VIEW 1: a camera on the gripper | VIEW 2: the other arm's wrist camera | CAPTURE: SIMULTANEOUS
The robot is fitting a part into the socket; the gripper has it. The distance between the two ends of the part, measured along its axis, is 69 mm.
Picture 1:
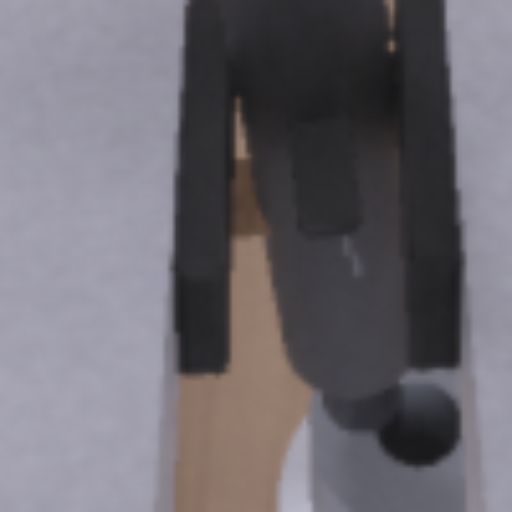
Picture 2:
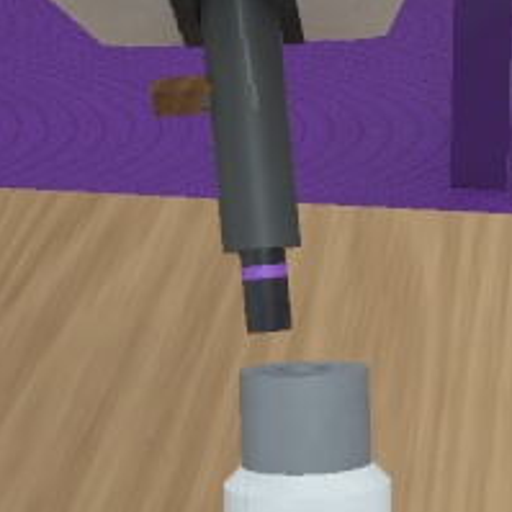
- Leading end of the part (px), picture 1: (362, 397)
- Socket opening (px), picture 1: (418, 423)
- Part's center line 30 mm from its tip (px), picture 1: (312, 58)
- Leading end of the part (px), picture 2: (269, 331)
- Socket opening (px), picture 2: (303, 368)
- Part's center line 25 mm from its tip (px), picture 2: (241, 27)
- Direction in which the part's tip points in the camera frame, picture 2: [0.10, 0.99, -0.05]
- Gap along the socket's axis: 3.0 mm
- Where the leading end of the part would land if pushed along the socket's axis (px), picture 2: (270, 368)
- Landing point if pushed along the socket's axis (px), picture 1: (362, 422)
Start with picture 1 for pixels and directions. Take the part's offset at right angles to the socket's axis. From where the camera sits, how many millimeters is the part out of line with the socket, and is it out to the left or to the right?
2.7 mm, to the left
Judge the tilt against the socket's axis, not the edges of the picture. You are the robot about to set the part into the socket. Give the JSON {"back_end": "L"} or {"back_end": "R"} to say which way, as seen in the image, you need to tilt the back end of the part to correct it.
{"back_end": "R"}
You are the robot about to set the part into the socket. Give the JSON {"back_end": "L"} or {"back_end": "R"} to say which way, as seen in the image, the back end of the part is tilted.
{"back_end": "L"}
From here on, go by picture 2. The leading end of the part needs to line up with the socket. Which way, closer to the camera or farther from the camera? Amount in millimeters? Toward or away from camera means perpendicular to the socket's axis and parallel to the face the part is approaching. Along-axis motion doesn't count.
Closer, 0.4 mm
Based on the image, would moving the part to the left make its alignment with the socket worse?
Yes
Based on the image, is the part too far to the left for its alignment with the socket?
Yes
